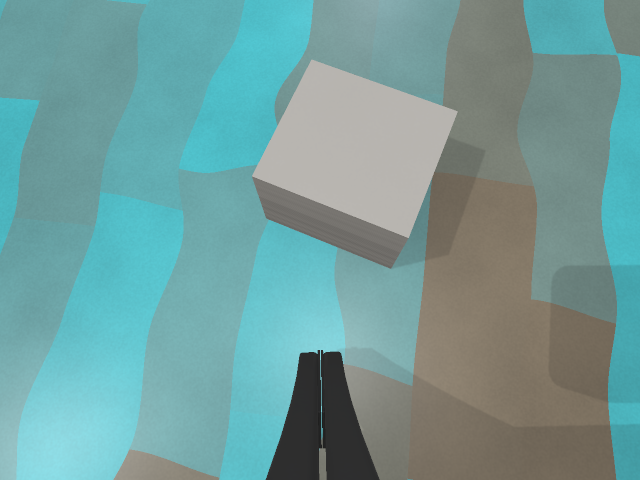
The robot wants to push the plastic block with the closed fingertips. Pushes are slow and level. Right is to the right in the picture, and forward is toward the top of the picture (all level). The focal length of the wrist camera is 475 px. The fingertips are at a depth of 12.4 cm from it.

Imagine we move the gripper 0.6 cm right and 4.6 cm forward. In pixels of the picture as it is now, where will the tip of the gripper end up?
[341, 202]

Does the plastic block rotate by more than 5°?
No

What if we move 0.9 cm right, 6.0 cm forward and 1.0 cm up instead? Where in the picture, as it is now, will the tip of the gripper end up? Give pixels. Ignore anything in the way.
[354, 140]

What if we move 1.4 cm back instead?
[320, 421]
